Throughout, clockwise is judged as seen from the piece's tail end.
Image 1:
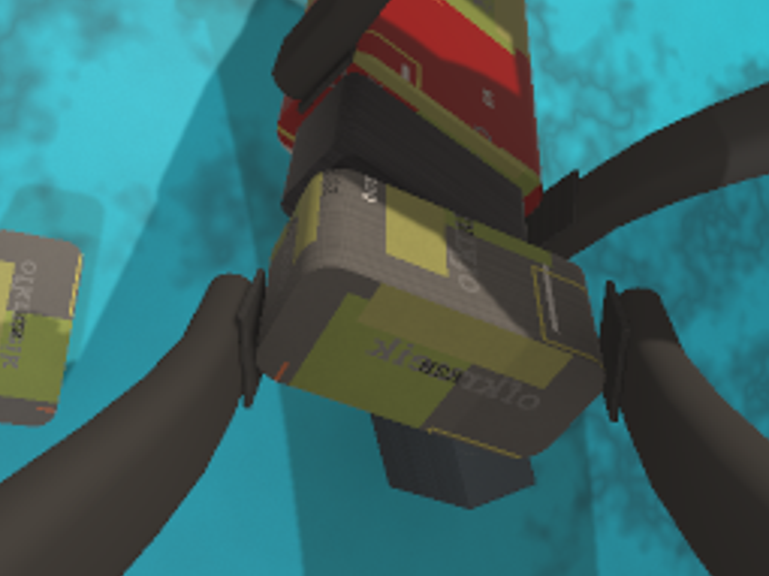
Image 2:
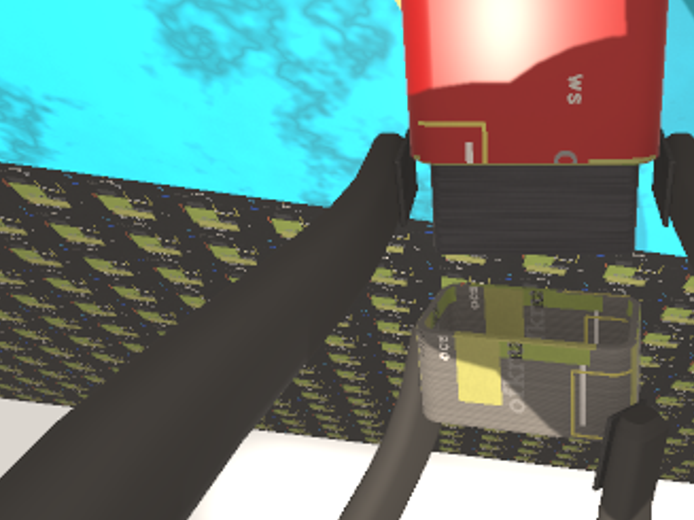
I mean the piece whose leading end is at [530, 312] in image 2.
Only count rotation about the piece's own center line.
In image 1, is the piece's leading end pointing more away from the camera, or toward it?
Away

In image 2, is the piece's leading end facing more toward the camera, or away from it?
Toward

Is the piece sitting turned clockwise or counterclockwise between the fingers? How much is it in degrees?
Clockwise, 27°
